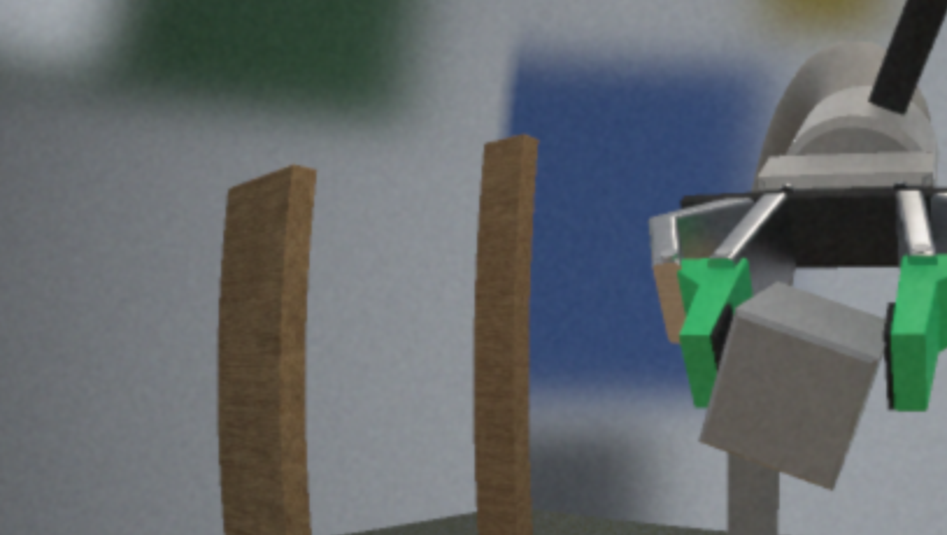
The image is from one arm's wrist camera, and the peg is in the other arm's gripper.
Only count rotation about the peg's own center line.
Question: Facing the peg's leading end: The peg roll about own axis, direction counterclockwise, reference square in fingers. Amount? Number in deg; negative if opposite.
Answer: -20
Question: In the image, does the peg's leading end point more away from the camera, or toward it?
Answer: Toward
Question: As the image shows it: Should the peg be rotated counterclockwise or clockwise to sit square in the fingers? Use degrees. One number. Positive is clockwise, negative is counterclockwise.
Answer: -20
